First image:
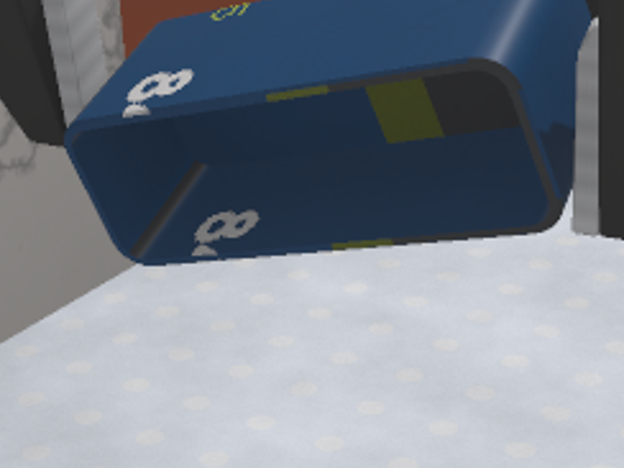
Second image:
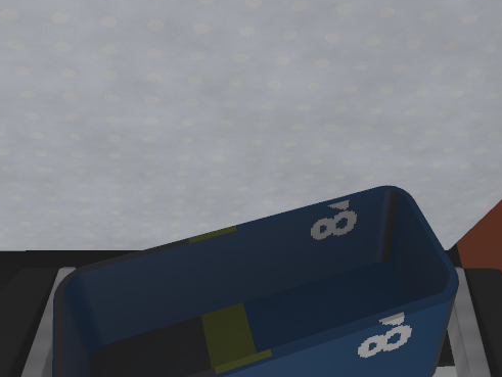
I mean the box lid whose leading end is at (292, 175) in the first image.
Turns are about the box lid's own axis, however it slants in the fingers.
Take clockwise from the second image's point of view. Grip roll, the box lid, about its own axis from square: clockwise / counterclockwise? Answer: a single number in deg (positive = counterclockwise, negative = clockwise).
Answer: 18
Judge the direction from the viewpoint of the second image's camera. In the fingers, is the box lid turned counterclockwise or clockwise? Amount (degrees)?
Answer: 18 degrees counterclockwise
